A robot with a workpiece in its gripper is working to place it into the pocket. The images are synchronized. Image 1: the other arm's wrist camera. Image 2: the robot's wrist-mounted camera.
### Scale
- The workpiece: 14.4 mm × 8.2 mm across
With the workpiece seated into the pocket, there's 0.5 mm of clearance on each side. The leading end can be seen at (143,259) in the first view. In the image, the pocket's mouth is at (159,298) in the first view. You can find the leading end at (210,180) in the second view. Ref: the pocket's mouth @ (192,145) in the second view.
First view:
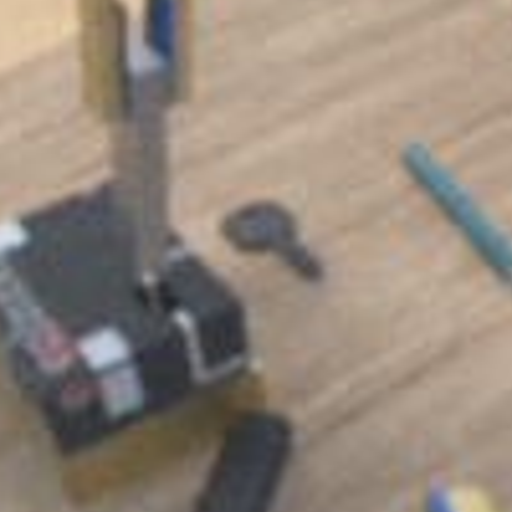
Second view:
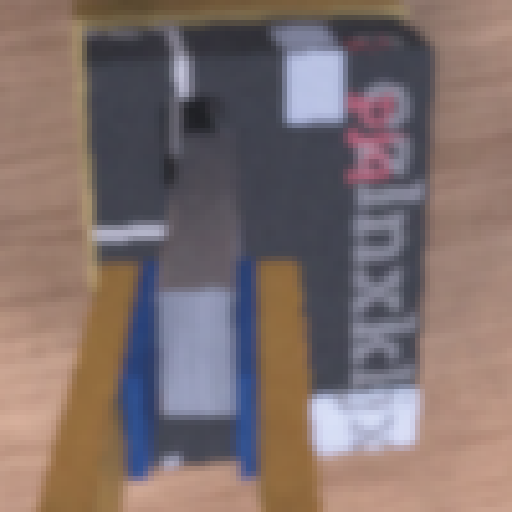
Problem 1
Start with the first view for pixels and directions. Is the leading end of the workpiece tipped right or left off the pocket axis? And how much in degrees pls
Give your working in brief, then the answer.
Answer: Leading end at (143,259)
50 mm back along its center line: (136,71)
If it were straight, that would be at (102,77)
The difference has a component of 34.6 px right
At about 4.71 px/mm, that's 34.6 / 4.71 = 7.3 mm
Its tail end leans asin(7.3 / 50) = 8° that way, so its leading end points left
So: Left, 8 degrees

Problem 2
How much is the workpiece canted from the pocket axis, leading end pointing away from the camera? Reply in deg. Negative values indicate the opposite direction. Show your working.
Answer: If it were straight, the workpiece would be seen about 54° from end-on
It's seen about 55° from end-on
Its tail end leans 55 - 54 = 1° farther from the camera, so its leading end points closer to the camera
So: -1

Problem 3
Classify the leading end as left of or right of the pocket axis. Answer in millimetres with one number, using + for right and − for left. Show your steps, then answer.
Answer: Leading end at (143,259), pocket at (159,298)
Gap along the axis ≈ 12.3 mm
Pushed straight in, it lands at (152,298)
Its miss has a component of 6.7 px left
Scale that way ≈ 4.08 px/mm
Offset = 6.7 / 4.08 = 1.6 mm
So: -1.6
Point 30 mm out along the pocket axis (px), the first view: (136,199)
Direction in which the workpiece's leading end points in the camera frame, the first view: [-0.06, 0.67, 0.74]
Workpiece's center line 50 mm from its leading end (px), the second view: (197,338)
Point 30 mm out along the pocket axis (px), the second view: (215,222)
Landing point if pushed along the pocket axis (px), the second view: (201,151)

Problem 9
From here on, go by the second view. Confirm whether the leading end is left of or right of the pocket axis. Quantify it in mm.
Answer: Right, 1.0 mm
